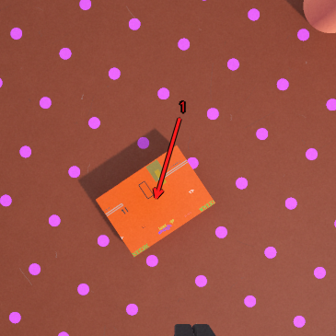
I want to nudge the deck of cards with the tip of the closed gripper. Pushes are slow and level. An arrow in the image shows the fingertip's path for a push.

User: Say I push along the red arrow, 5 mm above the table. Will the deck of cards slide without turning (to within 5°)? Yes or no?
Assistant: No
